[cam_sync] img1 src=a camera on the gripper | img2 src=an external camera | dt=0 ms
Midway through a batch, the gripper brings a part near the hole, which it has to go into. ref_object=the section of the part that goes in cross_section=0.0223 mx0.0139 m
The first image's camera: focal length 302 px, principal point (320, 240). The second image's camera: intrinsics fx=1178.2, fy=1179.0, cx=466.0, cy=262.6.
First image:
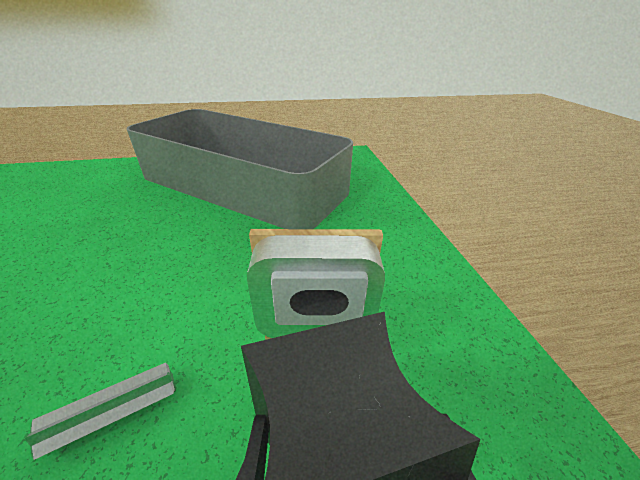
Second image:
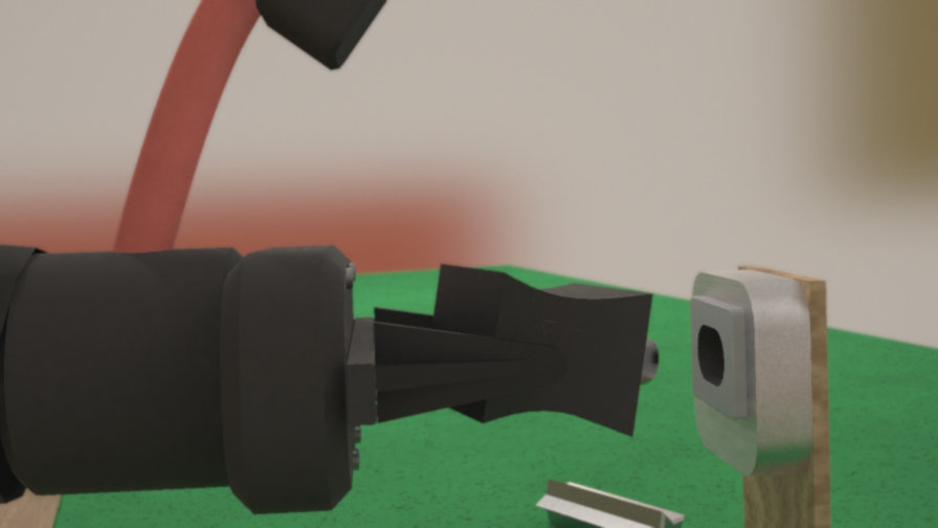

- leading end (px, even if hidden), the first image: (310, 343)
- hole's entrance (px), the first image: (319, 303)
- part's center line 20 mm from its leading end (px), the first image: (327, 393)
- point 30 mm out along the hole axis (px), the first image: (320, 376)
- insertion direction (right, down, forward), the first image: [-0.01, -0.60, 0.80]
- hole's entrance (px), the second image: (710, 355)
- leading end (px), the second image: (640, 359)
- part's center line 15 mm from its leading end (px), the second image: (590, 353)
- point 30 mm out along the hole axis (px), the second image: (597, 361)
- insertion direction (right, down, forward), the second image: [0.99, -0.05, 0.09]
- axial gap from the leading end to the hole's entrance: 17.8 mm
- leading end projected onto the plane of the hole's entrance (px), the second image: (706, 355)
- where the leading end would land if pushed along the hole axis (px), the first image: (310, 304)

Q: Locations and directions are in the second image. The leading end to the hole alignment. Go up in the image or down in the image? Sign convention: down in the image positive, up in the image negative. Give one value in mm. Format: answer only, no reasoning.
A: -0.2

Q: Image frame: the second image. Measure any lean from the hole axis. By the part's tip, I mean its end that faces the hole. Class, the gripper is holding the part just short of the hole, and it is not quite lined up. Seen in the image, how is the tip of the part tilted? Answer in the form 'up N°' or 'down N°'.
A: down 8.7°

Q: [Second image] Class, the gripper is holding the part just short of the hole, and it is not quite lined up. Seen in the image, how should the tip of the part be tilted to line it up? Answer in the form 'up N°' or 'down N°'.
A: up 8.7°

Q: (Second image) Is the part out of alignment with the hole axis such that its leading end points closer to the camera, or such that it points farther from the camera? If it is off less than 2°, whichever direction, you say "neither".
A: farther

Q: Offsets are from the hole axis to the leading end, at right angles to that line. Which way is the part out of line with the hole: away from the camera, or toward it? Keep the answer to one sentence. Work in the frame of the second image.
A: It is out of line away from the camera.

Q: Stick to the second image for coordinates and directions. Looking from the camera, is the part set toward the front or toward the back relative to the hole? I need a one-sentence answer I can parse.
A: It is set toward the back.

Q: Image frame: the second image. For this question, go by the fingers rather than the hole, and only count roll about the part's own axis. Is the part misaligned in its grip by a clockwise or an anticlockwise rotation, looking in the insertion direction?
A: Anticlockwise
